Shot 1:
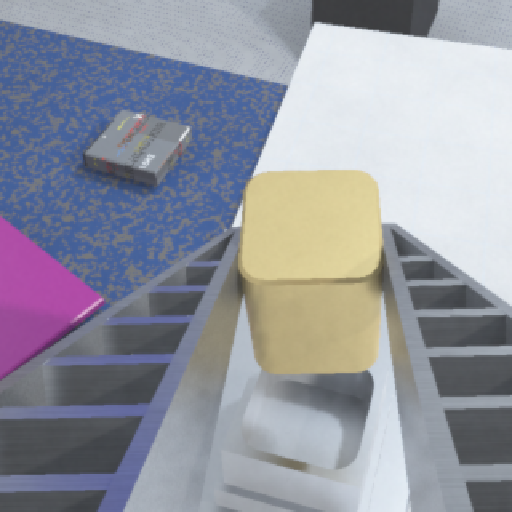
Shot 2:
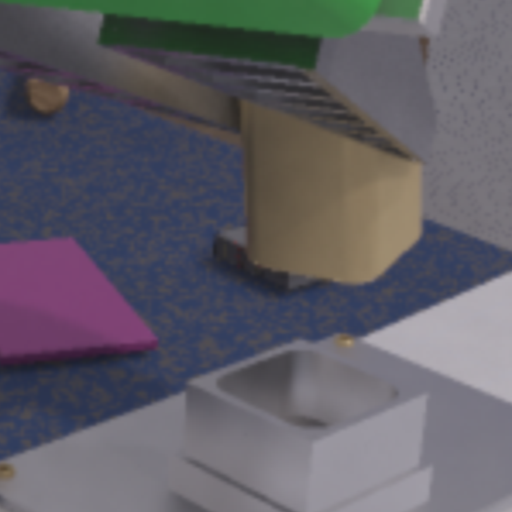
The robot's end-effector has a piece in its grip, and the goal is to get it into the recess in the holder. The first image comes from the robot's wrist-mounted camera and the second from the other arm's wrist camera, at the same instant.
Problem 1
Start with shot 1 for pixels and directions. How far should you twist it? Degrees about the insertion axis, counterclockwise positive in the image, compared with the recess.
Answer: -15

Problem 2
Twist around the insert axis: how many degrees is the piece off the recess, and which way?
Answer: 15°, counterclockwise

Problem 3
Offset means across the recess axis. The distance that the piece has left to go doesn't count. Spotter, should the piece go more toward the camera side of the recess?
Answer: Yes

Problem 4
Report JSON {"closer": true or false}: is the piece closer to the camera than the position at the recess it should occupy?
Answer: {"closer": false}

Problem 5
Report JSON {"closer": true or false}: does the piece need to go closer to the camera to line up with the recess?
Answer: {"closer": true}

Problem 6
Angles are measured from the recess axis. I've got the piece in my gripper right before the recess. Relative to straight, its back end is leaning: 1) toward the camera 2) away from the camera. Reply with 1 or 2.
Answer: 1

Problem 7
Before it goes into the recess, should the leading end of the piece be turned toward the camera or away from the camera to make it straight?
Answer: toward

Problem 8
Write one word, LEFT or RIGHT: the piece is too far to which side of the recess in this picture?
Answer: RIGHT

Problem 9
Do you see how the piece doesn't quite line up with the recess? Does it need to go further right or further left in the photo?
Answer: It needs to go further left.

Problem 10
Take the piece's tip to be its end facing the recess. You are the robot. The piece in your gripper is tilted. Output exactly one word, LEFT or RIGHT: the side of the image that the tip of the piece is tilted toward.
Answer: RIGHT

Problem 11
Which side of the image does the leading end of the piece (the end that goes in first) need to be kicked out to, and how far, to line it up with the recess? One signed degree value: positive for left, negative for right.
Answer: 3°

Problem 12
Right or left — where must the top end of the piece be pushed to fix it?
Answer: It must be pushed to the right.
